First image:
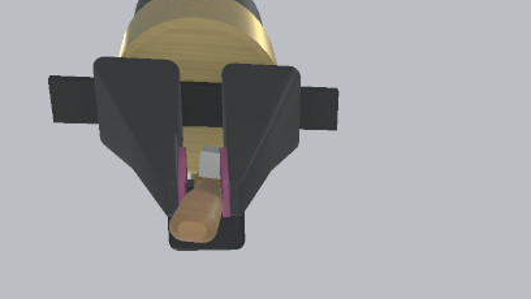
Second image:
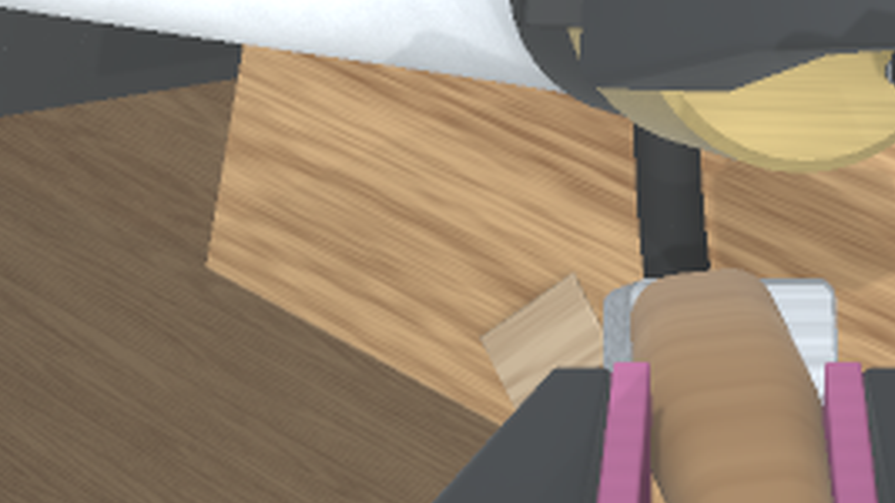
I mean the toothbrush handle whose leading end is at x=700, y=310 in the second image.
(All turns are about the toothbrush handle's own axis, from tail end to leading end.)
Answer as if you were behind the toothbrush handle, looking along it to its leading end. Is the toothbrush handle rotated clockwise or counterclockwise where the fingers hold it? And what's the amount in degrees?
counterclockwise, 6°
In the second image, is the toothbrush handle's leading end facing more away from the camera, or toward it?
away
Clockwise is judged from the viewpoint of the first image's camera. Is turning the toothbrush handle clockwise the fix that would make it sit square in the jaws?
no
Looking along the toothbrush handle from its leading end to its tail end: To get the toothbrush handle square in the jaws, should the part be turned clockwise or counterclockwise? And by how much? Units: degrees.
counterclockwise, 6°
